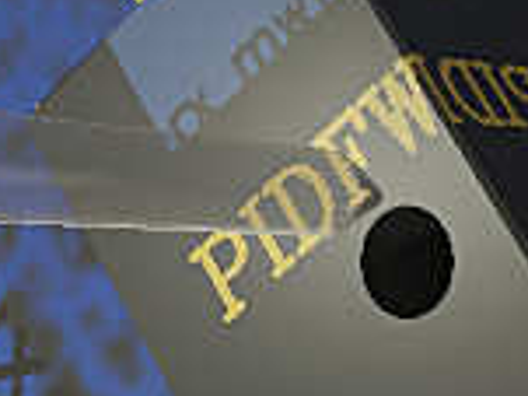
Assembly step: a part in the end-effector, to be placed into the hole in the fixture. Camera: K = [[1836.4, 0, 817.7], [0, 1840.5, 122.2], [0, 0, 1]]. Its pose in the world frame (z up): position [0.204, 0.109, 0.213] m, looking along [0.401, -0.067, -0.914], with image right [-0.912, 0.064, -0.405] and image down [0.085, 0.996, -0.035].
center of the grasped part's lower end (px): x=373, y=196
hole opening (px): x=406, y=261
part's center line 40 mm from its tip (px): x=63, y=172
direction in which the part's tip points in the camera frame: [0.39, 0.09, 0.92]
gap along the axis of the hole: 5 mm
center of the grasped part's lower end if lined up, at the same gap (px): x=374, y=263
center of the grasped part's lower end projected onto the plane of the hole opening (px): x=406, y=196
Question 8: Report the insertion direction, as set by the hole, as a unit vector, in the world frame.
[0.00, 0.00, -1.00]
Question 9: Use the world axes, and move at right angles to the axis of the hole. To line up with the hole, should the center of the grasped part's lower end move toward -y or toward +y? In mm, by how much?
+y, 7 mm
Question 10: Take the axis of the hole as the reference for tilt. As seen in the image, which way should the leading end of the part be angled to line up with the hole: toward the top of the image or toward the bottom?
top
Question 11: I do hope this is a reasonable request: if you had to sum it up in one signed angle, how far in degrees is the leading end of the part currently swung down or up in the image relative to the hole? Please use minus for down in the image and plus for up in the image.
-3°
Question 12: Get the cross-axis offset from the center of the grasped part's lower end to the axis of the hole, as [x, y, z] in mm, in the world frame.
[0.4, 6.6, 0.0]
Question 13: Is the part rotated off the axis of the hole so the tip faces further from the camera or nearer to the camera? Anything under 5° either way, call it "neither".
neither
